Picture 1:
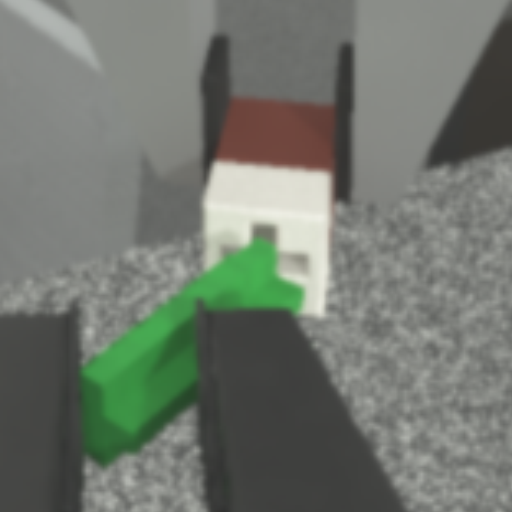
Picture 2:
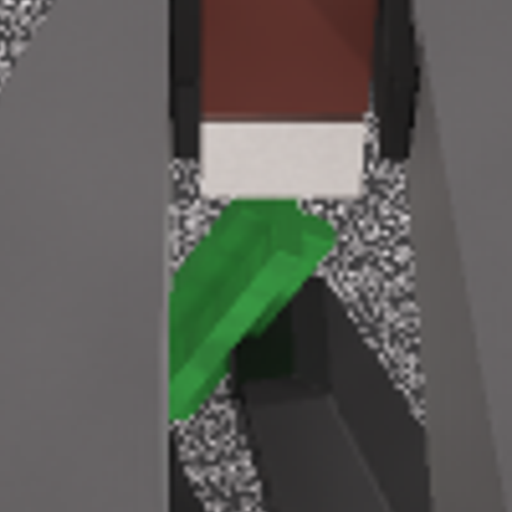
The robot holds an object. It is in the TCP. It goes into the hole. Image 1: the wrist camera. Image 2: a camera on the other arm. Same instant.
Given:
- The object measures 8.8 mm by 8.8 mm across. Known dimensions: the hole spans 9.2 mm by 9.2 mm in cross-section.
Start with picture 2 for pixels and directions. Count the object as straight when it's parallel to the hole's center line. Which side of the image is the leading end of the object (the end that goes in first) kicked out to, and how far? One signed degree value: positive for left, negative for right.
-28°

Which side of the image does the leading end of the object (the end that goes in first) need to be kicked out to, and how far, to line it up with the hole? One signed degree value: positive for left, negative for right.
28°

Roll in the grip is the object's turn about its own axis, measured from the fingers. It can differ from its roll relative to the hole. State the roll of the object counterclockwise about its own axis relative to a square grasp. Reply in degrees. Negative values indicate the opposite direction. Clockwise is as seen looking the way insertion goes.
-1

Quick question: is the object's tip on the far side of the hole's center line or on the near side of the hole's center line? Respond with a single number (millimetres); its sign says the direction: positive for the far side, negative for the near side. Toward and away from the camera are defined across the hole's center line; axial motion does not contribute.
-2

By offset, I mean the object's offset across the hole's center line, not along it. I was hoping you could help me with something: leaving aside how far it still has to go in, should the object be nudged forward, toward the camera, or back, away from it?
back

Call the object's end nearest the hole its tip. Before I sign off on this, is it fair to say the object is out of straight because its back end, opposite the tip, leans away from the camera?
No

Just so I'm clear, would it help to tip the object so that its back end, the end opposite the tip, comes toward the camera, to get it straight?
No

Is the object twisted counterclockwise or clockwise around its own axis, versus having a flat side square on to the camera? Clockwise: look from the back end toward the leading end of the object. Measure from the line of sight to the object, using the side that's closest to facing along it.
Clockwise

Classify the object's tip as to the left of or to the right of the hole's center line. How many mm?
1 mm right

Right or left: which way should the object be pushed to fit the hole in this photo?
It should be pushed to the left.
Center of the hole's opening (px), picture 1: (263, 262)
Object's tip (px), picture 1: (266, 279)
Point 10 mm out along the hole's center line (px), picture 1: (251, 324)
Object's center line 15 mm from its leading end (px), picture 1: (172, 356)
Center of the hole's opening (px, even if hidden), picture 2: (277, 144)
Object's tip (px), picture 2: (288, 215)
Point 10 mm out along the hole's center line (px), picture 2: (274, 228)
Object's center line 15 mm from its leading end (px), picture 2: (202, 323)
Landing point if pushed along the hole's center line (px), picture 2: (291, 164)
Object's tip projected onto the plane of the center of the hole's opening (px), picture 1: (272, 244)
